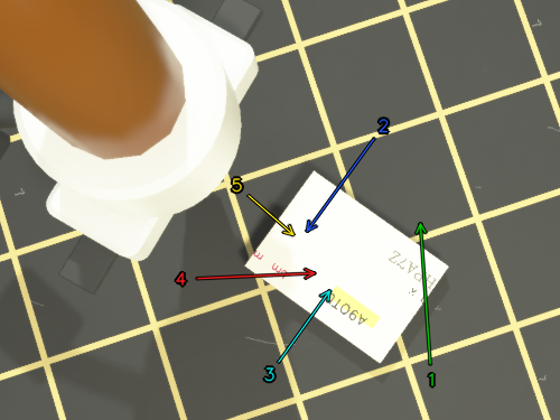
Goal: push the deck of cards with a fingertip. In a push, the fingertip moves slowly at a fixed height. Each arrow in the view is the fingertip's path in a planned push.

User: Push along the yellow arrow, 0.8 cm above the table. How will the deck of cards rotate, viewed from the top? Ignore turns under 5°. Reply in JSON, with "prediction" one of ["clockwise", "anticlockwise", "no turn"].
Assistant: {"prediction": "no turn"}
